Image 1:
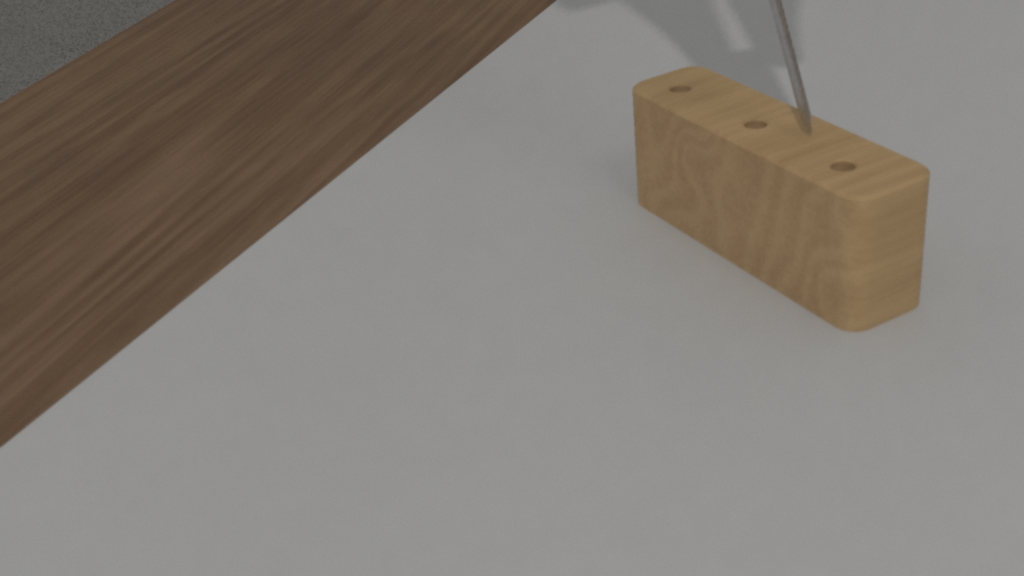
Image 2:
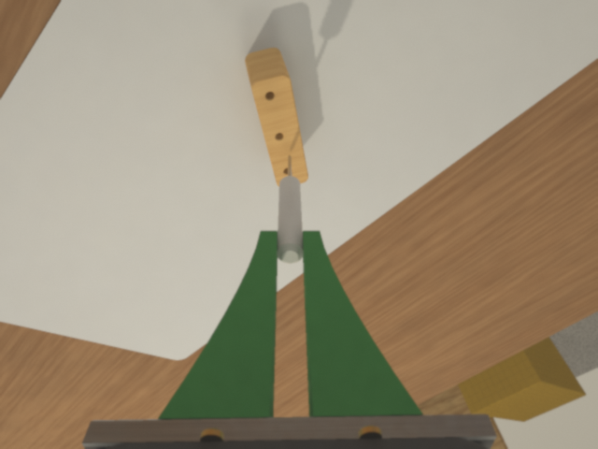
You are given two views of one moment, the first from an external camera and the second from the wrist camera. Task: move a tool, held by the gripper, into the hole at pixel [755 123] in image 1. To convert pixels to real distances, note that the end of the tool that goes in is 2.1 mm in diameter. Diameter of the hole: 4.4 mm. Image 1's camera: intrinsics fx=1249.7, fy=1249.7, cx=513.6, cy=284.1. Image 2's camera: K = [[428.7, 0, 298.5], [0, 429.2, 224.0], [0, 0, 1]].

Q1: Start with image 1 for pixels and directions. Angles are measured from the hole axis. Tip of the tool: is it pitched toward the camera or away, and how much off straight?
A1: Toward, 6°
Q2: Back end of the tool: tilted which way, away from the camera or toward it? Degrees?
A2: Away from the camera, 6°
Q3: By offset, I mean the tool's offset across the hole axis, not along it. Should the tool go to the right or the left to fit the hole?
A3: It should go to the left.
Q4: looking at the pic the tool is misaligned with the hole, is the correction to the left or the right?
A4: to the left
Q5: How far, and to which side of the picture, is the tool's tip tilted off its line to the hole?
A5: 15° to the right
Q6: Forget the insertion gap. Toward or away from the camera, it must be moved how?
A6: Away from the camera
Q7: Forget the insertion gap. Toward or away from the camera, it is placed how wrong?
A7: Too much toward the camera
